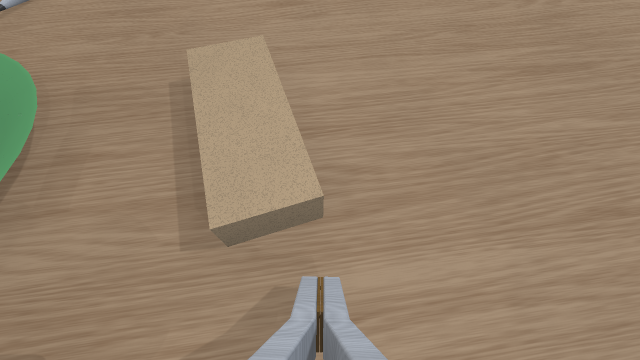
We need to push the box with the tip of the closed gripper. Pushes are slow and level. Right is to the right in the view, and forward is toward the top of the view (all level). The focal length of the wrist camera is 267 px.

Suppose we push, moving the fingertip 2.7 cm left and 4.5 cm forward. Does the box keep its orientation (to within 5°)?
Yes

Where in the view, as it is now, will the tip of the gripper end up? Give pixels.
[271, 207]

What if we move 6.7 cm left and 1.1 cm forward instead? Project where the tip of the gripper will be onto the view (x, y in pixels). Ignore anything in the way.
[185, 269]

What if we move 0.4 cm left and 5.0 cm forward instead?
[313, 199]

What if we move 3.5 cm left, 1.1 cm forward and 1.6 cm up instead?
[242, 262]
